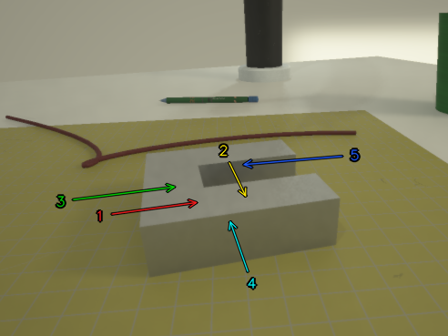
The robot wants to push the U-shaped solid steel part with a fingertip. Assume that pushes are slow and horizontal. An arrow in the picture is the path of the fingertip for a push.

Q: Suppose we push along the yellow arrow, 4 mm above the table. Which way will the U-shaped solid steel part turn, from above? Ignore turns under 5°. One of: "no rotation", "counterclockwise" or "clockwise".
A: clockwise
